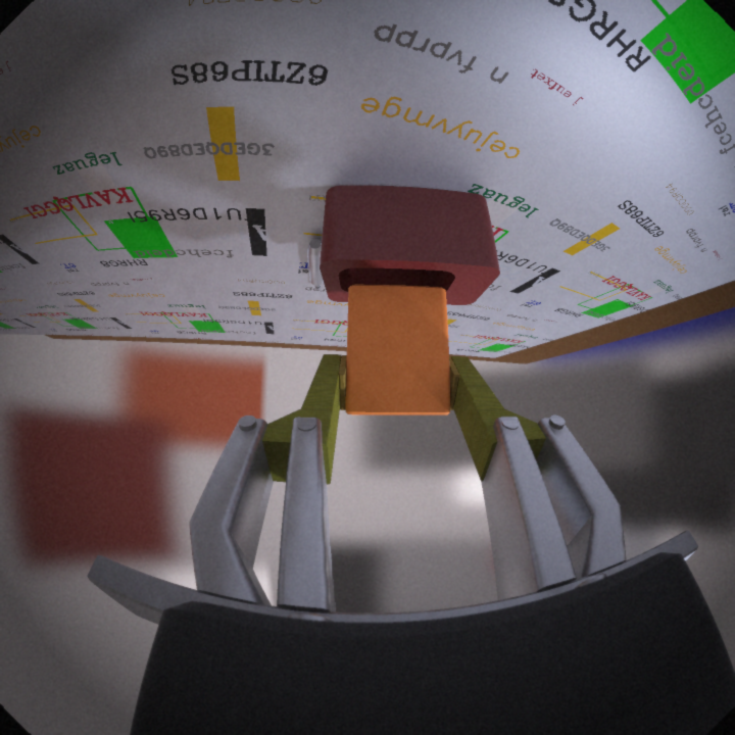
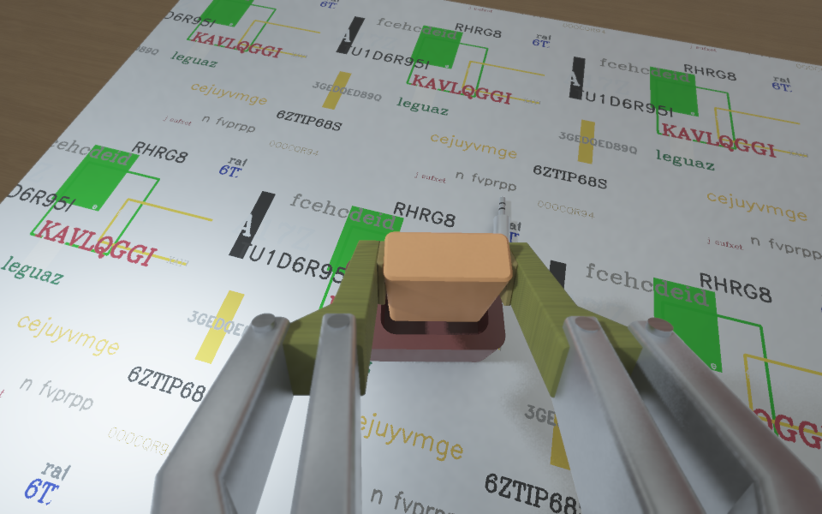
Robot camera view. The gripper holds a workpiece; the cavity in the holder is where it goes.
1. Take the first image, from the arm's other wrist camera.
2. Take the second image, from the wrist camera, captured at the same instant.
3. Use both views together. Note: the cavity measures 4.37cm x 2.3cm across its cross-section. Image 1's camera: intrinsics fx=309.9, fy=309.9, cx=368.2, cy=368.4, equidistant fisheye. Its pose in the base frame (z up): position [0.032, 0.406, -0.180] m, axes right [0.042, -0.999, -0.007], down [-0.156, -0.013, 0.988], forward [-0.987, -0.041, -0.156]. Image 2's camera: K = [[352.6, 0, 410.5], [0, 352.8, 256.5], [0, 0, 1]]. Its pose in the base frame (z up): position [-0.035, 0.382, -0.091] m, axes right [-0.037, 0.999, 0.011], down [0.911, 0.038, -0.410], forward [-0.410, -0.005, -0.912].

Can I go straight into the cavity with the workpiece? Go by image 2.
Yes. It's lined up and straight, so guide it straight in.

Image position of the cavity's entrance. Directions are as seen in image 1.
x=396, y=282

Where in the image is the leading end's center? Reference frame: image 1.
x=396, y=292

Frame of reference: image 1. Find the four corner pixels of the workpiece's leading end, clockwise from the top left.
x=350, y=284, x=444, y=287, x=436, y=300, x=352, y=298

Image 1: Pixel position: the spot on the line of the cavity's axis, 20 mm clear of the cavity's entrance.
x=397, y=331

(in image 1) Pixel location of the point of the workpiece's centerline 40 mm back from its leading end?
x=397, y=398

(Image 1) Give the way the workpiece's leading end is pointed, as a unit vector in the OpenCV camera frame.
[0.01, -0.99, 0.15]

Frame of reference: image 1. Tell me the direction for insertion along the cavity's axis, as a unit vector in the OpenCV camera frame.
[0.01, -0.99, 0.16]

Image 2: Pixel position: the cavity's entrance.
x=434, y=306

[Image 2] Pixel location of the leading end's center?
x=435, y=303

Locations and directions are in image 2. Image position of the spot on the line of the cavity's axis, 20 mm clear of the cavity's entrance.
x=438, y=290

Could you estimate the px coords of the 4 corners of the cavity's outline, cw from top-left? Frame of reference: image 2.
x=382, y=279, x=485, y=280, x=489, y=335, x=379, y=334

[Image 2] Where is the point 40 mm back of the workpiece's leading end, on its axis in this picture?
x=445, y=263

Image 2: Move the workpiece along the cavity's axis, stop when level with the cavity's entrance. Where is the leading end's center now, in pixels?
x=434, y=306

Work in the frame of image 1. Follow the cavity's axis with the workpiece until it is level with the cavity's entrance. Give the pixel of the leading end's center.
x=396, y=282

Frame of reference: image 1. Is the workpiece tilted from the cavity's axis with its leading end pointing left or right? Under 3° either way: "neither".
neither

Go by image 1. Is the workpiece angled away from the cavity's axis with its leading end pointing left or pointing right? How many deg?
0°
